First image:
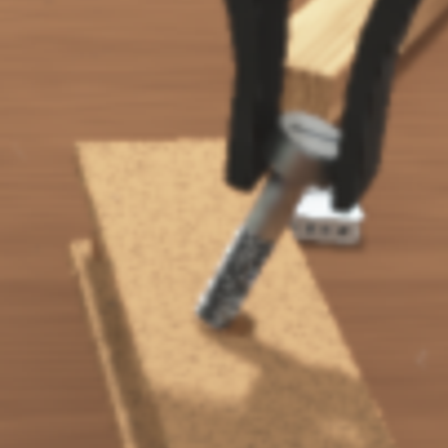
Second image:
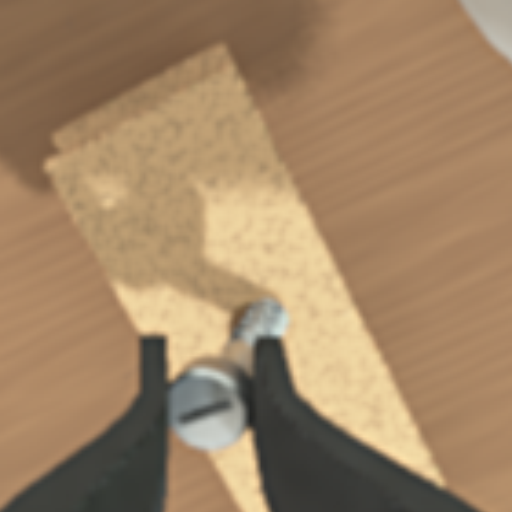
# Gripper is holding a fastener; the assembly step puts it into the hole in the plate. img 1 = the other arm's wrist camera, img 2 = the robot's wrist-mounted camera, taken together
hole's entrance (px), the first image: (232, 322)
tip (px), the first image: (212, 317)
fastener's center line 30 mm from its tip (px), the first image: (306, 150)
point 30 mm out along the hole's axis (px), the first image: (253, 133)
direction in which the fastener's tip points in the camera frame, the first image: [-0.38, 0.73, 0.57]
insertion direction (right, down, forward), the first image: [-0.05, 0.84, 0.54]
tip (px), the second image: (269, 316)
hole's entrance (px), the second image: (251, 327)
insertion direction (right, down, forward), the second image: [-0.01, -0.37, 0.93]
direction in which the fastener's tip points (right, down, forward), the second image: [0.34, -0.39, 0.86]
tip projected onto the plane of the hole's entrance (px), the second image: (269, 313)
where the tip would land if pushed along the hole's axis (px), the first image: (211, 325)
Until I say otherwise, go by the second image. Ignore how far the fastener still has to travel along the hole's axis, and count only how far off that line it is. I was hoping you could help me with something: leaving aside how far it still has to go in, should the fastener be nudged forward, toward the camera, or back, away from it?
back
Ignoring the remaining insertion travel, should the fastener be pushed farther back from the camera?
Yes.
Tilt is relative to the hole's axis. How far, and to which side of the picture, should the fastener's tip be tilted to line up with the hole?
20° to the left
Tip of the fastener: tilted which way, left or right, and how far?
20° to the right
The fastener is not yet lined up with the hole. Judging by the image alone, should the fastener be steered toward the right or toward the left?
Toward the left
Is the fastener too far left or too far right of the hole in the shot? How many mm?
Right, 3.0 mm
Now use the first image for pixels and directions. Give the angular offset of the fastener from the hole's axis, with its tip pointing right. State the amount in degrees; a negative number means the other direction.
-20
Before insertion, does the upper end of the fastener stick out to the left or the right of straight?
right
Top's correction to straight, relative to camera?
2° away from the camera.
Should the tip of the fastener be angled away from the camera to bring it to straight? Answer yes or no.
no
